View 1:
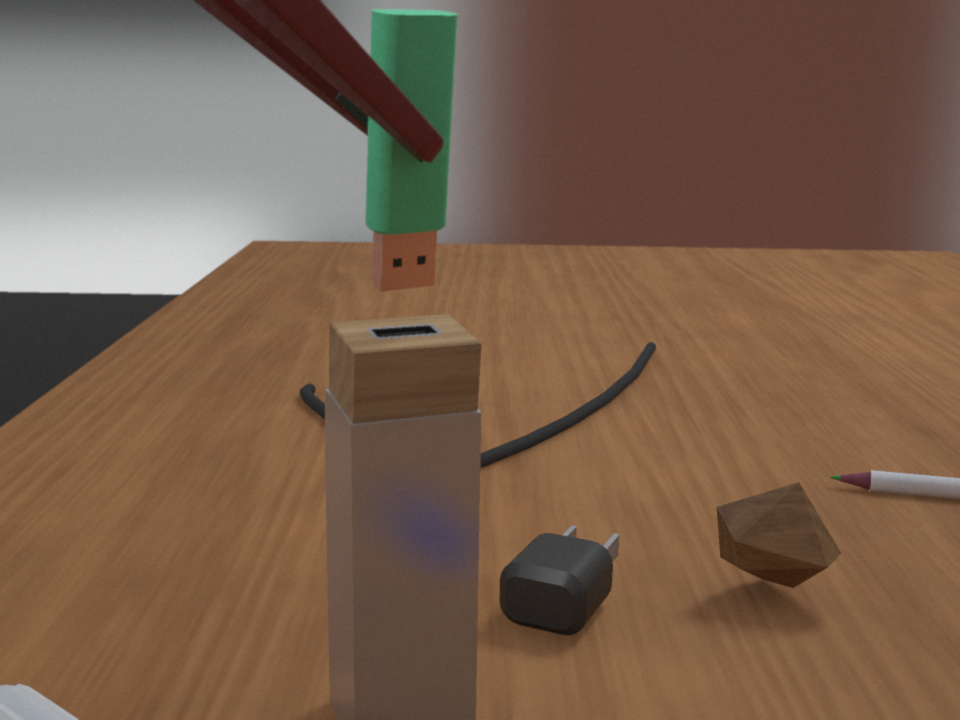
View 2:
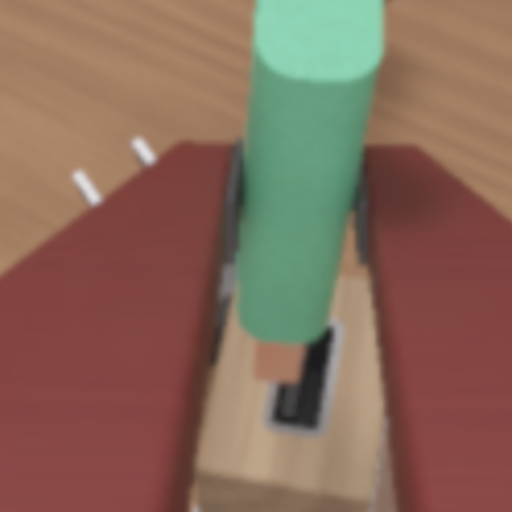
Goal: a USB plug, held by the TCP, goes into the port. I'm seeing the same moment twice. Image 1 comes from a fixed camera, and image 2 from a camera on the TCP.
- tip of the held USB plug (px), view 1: (403, 285)
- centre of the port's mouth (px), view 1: (404, 331)
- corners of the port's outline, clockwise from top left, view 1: (370, 329), (429, 325), (438, 333), (378, 337)
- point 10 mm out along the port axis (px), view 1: (406, 283)
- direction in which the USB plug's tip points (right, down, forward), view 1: [-0.07, 0.92, 0.37]
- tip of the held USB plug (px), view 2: (276, 328)
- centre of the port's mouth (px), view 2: (303, 374)
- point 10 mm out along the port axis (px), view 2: (307, 331)
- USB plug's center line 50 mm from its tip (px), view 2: (316, 12)
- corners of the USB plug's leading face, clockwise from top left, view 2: (256, 275), (299, 277), (298, 383), (252, 381)
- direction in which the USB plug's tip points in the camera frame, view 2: [-0.09, 0.64, 0.76]
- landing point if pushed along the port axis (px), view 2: (275, 365)
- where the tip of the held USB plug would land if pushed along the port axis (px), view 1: (401, 326)
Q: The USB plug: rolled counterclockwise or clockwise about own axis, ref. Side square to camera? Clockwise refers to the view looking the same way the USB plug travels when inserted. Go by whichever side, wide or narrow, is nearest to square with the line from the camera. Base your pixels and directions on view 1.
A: counterclockwise
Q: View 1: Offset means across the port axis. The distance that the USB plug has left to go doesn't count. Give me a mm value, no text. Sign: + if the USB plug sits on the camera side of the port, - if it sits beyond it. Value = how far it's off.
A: -3.1
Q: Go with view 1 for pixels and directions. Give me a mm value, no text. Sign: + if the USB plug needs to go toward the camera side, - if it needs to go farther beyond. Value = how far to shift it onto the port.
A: 3.1
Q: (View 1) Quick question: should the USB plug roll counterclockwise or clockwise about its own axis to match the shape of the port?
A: clockwise
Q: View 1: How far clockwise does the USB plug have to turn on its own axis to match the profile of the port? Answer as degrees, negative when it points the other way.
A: 9
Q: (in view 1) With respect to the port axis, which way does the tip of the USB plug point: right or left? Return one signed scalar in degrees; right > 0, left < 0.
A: 0
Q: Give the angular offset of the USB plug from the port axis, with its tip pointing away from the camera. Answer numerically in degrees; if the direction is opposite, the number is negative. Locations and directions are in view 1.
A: 2
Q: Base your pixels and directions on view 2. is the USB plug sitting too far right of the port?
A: no
